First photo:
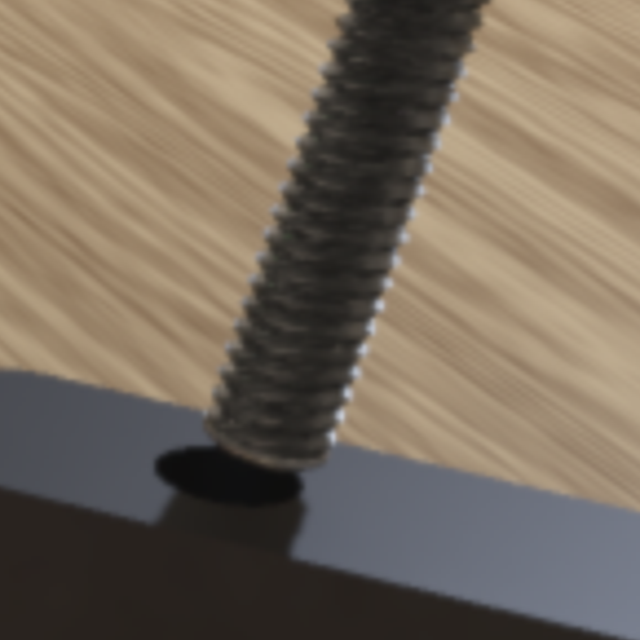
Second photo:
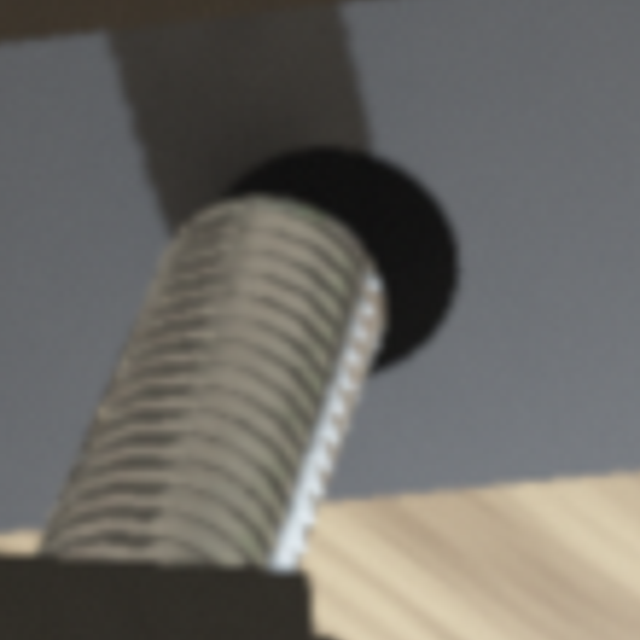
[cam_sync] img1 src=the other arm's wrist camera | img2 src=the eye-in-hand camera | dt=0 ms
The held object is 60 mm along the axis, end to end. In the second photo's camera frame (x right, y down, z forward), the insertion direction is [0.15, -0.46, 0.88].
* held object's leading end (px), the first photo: (263, 444)
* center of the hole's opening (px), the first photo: (228, 475)
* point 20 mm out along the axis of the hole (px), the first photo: (274, 218)
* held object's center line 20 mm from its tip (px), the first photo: (351, 189)
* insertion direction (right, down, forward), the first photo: [-0.08, 0.85, 0.52]
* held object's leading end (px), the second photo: (271, 294)
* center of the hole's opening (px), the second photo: (329, 265)
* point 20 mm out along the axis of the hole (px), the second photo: (300, 485)
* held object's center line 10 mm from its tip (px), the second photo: (223, 416)
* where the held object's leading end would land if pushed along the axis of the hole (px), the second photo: (276, 261)
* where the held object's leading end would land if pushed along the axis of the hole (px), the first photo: (256, 484)
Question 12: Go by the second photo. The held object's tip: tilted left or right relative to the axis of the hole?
right
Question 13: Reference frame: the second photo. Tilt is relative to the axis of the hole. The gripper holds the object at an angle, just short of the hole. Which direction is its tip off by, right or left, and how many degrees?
Right, 6 degrees
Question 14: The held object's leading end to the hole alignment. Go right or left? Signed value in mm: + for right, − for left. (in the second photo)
+2.3
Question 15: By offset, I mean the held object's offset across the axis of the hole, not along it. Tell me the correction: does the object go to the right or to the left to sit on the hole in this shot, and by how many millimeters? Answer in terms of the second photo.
To the right, 2.3 millimeters
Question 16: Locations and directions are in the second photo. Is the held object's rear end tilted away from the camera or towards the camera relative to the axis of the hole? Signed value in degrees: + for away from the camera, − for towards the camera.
+5
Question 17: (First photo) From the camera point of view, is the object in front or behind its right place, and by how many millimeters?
In front, 0.9 mm
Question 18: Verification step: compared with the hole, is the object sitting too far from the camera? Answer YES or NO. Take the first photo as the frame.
NO
